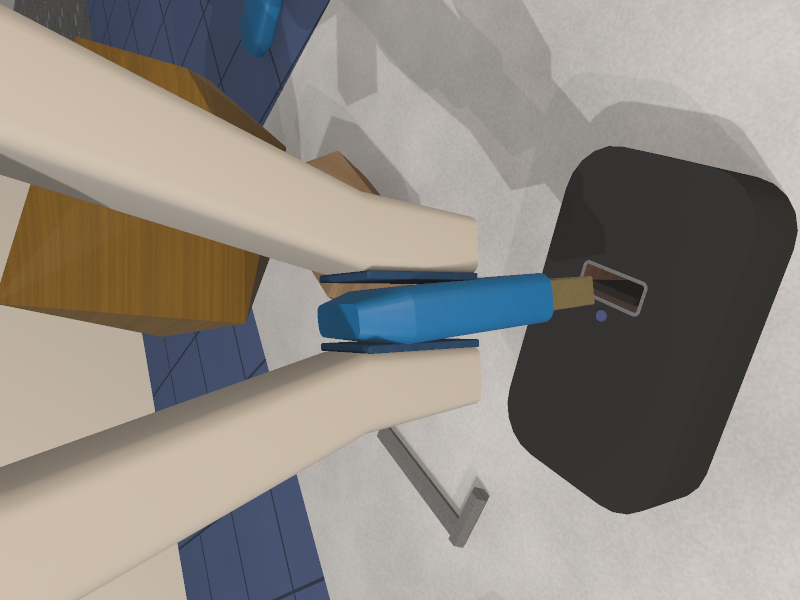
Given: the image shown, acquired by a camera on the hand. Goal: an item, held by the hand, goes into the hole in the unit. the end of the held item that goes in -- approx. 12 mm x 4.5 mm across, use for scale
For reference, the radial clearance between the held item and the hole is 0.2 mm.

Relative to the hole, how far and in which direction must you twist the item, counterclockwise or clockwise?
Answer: Twist it 22.2° clockwise.

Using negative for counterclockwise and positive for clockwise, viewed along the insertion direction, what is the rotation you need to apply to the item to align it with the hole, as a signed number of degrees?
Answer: +22.2°

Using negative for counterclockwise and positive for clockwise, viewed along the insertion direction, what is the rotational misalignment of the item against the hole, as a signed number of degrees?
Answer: -22.2°

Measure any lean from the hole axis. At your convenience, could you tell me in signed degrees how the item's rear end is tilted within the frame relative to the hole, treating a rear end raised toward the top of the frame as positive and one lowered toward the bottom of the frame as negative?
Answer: -5.4°

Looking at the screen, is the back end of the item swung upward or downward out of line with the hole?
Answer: downward

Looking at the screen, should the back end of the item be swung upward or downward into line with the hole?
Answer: upward

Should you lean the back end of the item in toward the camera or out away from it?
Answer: toward

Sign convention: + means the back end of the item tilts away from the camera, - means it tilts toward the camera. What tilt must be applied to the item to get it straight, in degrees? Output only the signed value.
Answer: -4.3

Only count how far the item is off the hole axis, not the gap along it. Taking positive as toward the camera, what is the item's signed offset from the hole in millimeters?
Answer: -1.2 mm

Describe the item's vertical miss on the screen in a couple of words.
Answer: Too far down
